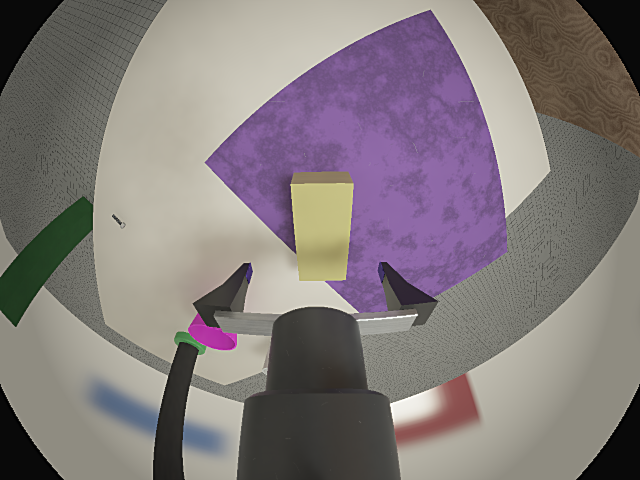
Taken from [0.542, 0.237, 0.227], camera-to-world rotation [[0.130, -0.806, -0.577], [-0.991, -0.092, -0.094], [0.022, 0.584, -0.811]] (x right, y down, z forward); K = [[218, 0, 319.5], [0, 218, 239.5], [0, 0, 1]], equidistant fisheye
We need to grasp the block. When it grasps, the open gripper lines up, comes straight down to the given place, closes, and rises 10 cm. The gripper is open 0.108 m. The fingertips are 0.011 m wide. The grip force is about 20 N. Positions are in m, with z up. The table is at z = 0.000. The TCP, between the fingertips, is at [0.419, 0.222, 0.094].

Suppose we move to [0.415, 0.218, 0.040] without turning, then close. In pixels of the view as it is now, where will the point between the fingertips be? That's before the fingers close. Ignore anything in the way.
[318, 234]

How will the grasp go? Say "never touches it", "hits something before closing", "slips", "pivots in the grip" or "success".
never touches it

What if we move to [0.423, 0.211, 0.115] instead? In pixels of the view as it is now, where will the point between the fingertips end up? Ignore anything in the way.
[330, 284]

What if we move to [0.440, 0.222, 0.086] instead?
[318, 241]

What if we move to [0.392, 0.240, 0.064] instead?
[294, 265]

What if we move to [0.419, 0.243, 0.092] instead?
[289, 263]

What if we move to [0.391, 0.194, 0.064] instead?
[339, 269]

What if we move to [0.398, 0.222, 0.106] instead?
[312, 294]

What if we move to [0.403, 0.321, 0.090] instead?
[208, 265]

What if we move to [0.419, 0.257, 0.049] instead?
[280, 233]
